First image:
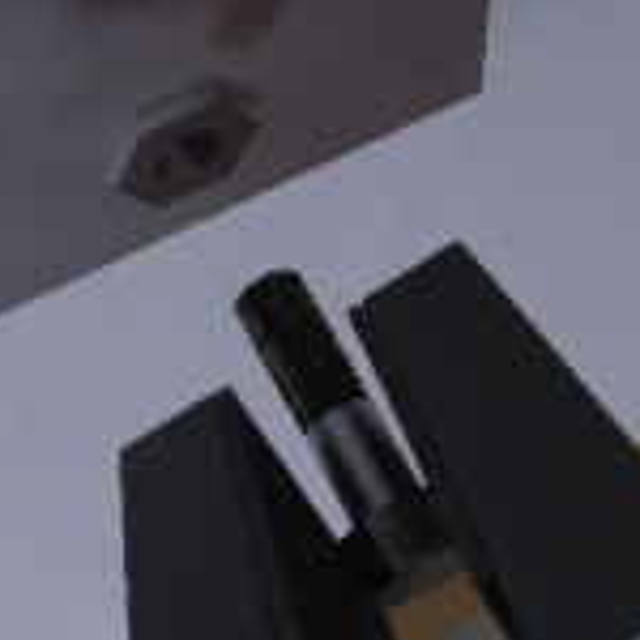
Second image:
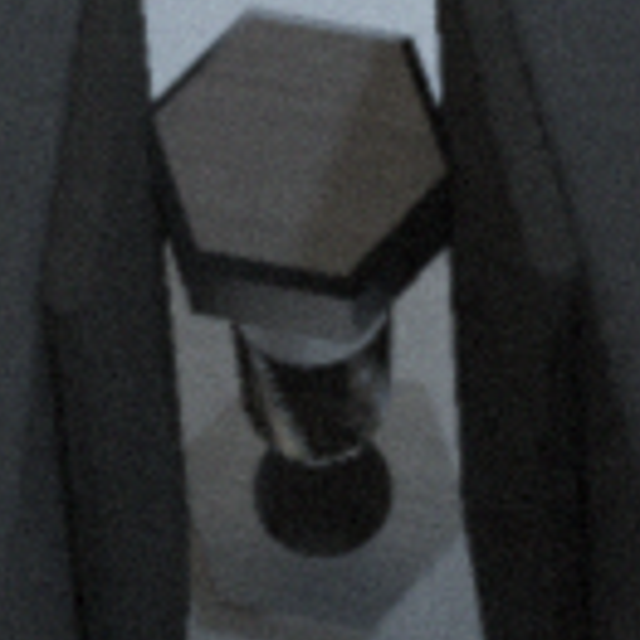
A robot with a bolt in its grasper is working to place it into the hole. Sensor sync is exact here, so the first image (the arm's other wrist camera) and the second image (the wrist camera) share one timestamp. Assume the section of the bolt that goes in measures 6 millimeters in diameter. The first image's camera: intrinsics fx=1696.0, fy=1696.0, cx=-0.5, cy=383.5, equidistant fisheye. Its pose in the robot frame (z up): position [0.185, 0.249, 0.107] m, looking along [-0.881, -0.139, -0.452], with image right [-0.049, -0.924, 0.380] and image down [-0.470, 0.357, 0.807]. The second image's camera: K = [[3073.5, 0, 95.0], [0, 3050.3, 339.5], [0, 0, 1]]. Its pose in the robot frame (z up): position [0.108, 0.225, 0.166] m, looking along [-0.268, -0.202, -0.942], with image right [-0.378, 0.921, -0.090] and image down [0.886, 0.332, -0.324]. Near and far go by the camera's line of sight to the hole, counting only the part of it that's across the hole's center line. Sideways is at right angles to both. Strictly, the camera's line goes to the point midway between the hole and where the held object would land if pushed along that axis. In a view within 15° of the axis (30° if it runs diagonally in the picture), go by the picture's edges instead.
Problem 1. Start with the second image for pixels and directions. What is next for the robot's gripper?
It's lined up and straight, so guide it straight in.
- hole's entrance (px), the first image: (187, 155)
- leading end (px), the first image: (265, 291)
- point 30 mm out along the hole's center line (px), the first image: (365, 465)
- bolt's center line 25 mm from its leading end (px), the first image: (421, 569)
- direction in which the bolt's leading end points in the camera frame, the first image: [-0.38, -0.81, 0.45]
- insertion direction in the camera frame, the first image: [-0.38, -0.81, 0.45]
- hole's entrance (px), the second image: (322, 490)
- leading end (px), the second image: (316, 394)
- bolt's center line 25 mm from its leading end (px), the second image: (299, 152)
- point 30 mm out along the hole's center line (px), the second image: (305, 250)
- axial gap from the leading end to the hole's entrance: 13.8 mm
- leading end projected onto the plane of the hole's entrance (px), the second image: (323, 491)
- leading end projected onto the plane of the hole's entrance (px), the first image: (187, 156)
